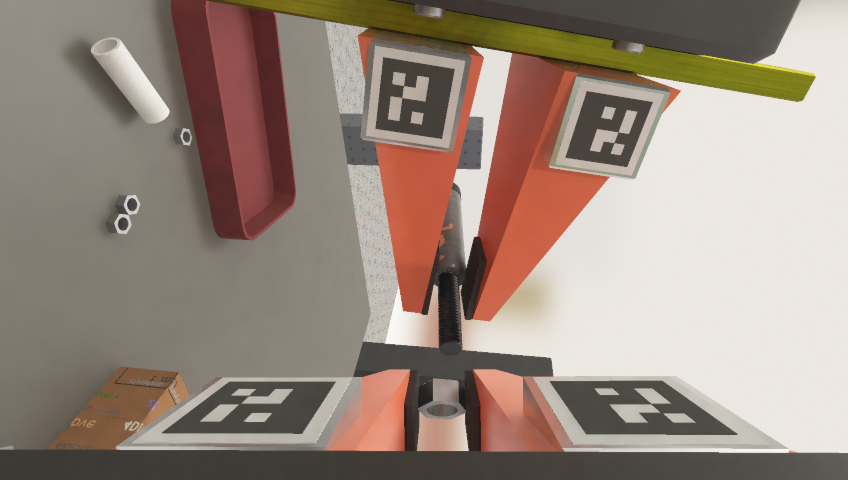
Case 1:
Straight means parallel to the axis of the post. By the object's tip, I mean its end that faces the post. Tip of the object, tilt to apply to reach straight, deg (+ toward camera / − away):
-6°

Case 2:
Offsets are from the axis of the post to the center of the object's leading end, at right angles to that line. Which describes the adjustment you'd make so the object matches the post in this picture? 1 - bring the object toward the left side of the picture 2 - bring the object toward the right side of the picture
2

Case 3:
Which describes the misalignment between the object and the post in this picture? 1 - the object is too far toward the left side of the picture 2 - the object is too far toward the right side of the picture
1

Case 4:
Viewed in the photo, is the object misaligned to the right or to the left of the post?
Left

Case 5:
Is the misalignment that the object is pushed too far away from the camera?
Yes

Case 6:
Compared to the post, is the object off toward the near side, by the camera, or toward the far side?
Toward the far side, 1 mm.

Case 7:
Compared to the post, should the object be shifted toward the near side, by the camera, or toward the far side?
Toward the near side, 1 mm.
